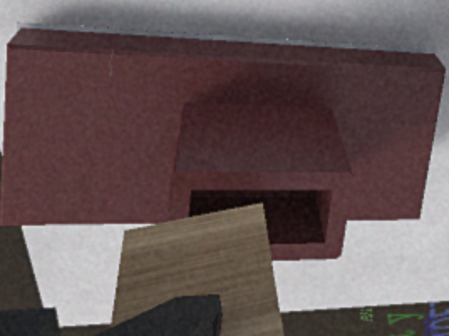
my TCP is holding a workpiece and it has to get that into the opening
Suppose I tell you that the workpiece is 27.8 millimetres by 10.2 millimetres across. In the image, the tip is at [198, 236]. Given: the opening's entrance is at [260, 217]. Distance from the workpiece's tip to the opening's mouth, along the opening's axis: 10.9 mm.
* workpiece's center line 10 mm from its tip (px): [198, 265]
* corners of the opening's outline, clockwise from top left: [191, 189], [332, 189], [325, 243], [185, 246]
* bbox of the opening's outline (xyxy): [185, 189, 332, 246]
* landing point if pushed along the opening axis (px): [200, 209]
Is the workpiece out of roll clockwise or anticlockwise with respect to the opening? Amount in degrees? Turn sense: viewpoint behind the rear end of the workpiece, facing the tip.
11 deg anticlockwise
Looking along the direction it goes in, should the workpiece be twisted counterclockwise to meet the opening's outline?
No.
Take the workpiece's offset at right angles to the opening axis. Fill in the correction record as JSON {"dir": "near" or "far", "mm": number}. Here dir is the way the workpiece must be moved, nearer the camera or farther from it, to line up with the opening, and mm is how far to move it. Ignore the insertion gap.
{"dir": "far", "mm": 3.6}
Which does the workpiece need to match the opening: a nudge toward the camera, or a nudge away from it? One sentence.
It needs a nudge away from the camera.
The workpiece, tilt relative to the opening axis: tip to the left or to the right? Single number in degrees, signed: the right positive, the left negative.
-3
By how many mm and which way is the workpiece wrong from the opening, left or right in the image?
13.4 mm left
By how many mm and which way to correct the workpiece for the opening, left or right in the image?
13.4 mm right
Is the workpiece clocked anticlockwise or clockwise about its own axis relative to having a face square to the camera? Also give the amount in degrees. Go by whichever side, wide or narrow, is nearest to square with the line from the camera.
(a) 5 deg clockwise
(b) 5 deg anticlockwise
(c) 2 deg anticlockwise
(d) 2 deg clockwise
b
